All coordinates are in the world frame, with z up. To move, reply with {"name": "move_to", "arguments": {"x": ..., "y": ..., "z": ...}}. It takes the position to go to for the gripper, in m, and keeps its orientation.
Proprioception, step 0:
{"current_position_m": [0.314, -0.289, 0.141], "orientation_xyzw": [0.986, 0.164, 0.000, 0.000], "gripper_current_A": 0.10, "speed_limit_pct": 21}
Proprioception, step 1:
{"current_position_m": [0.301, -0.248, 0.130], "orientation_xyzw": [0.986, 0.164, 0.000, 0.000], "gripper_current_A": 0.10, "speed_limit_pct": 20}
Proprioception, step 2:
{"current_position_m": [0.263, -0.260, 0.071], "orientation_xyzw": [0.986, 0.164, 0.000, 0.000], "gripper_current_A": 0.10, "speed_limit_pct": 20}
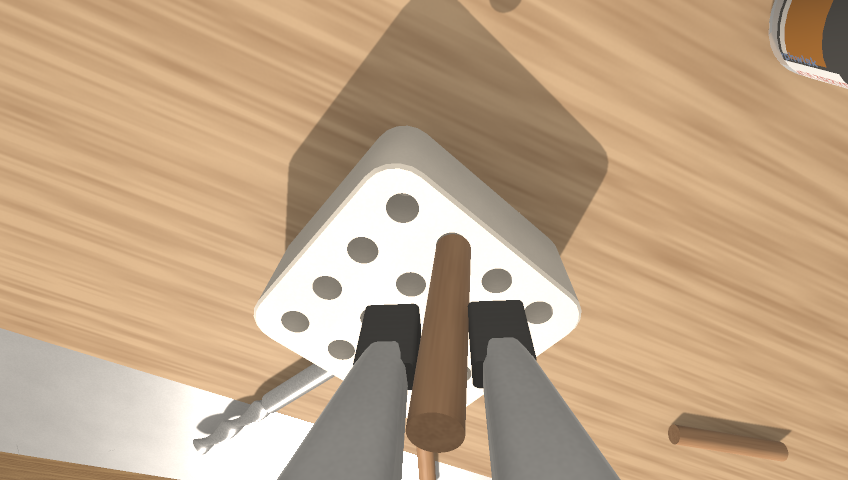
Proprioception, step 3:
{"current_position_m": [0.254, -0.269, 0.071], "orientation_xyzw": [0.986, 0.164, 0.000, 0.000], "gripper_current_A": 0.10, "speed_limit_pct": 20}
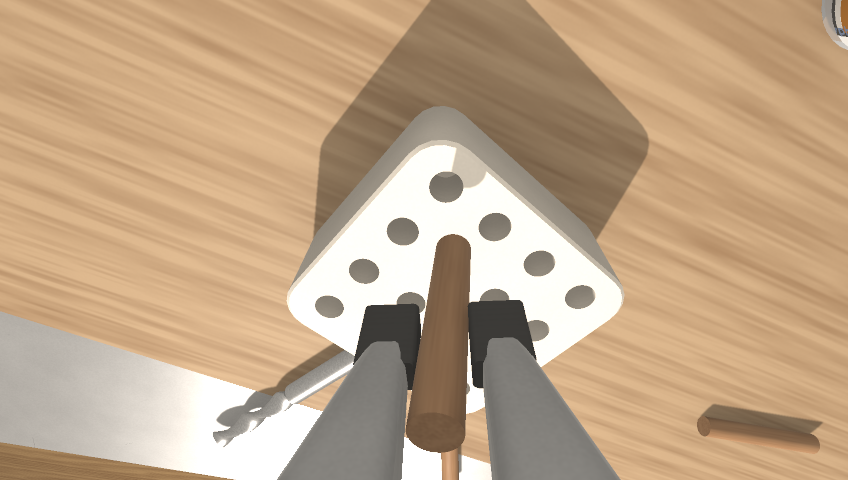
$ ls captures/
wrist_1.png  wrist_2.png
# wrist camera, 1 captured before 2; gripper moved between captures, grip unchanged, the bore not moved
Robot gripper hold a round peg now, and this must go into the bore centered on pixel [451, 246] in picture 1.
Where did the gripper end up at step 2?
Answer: [0.263, -0.260, 0.071]
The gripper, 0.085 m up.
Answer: {"name": "move_to", "arguments": {"x": 0.254, "y": -0.269, "z": 0.156}}
